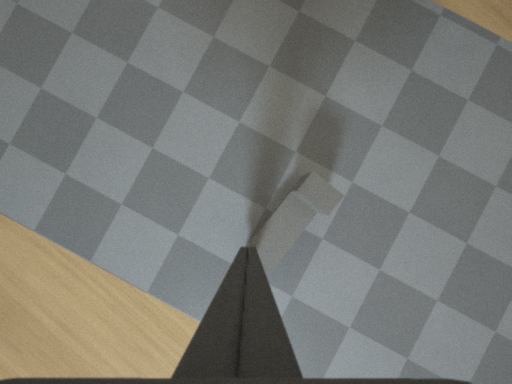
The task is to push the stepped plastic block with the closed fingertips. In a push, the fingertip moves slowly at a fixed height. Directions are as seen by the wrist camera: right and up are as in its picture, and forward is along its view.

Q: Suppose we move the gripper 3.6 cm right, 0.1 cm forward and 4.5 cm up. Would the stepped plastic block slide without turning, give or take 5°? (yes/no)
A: no

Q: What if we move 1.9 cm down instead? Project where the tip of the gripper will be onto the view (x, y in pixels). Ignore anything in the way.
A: (248, 278)

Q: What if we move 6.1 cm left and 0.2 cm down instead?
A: (164, 254)

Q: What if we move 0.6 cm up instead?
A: (248, 244)
